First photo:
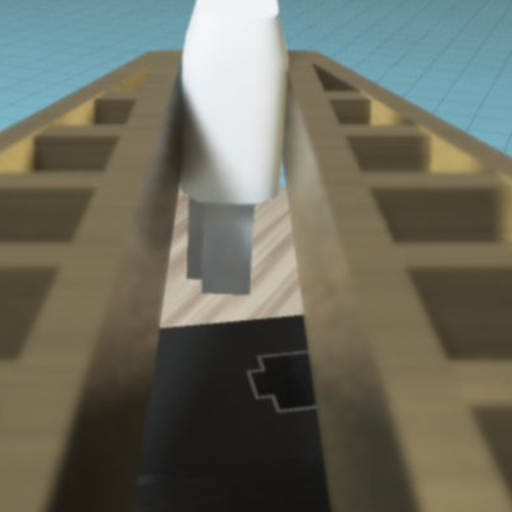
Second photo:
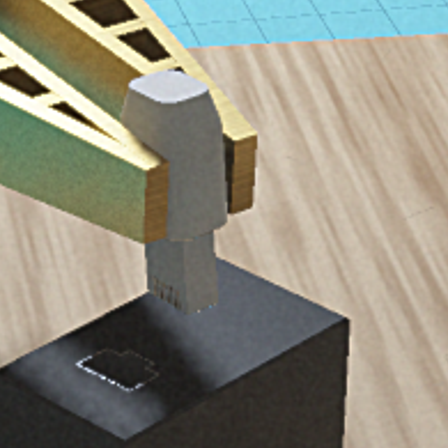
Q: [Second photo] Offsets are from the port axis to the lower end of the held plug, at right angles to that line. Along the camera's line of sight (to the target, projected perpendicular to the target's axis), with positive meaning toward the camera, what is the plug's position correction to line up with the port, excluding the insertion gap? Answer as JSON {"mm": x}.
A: {"mm": 1.4}
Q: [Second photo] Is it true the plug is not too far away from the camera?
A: No
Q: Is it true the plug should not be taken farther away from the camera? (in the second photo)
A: Yes
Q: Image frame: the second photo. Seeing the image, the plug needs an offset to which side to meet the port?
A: The left
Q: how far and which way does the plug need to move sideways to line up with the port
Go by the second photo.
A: 11.1 mm left
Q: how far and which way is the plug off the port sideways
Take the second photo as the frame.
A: 11.1 mm right
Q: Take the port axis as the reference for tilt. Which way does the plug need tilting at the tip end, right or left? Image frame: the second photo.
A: Left
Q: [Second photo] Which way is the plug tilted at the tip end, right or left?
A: Right
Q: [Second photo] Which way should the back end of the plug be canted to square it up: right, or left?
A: It should be canted right.
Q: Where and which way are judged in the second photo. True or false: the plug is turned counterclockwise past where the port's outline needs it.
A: False
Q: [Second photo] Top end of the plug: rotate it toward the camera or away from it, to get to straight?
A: Toward
